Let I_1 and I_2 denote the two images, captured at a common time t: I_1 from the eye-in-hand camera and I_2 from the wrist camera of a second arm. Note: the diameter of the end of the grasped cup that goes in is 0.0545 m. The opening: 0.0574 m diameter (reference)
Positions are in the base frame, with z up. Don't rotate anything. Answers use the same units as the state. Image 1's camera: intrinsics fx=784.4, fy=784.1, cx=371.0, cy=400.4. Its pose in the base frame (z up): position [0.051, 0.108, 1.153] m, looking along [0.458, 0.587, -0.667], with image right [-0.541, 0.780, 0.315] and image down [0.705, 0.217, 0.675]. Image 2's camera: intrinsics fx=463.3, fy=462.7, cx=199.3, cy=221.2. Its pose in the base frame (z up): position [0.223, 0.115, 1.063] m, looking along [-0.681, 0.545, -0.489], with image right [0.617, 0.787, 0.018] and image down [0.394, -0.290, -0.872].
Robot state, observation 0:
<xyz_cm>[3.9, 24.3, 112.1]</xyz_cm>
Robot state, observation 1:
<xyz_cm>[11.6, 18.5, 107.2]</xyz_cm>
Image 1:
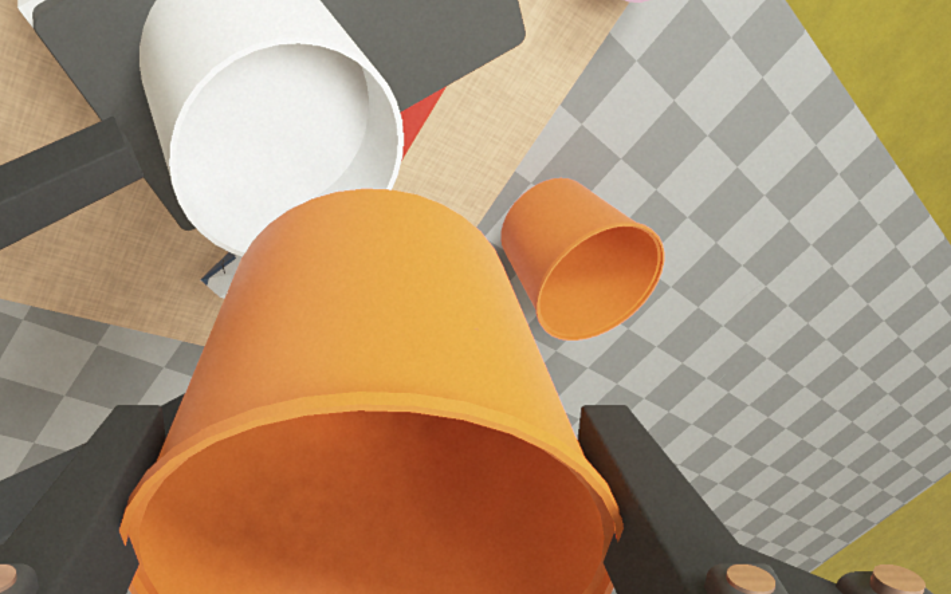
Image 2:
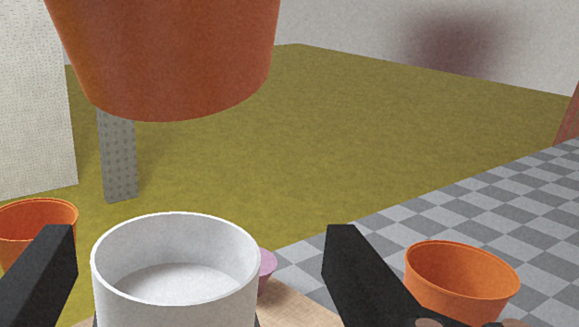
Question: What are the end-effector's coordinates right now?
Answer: [11.6, 18.5, 107.2]
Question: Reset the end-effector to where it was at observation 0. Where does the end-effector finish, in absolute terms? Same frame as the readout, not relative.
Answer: [3.9, 24.3, 112.1]
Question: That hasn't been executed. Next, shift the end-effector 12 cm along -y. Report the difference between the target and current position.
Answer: [0.0, -12.0, 0.0]
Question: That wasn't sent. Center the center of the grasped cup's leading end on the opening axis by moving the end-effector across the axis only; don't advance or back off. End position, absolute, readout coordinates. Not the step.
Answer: [11.6, 18.5, 107.2]
